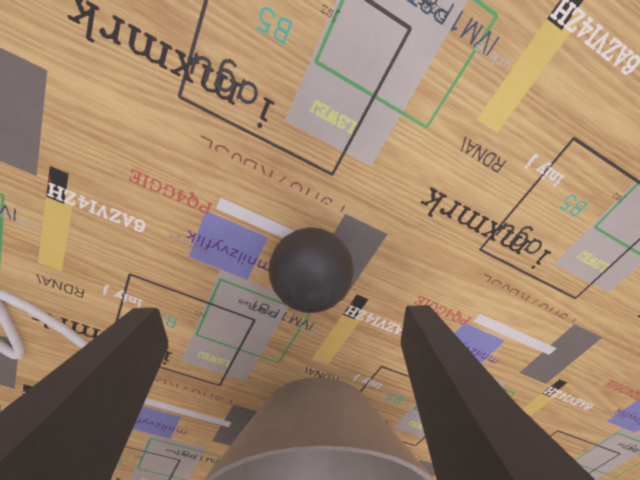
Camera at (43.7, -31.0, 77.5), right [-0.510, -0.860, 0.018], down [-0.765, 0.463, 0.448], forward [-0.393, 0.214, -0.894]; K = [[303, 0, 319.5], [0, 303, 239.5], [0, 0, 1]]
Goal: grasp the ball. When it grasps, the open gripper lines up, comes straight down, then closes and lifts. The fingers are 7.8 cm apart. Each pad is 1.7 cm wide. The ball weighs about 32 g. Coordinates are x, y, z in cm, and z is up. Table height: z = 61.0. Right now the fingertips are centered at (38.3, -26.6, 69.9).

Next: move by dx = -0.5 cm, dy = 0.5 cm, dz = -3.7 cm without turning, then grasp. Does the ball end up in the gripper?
No.

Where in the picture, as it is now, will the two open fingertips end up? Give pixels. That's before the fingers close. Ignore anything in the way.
(201, 279) and (375, 278)

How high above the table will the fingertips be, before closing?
5.2 cm
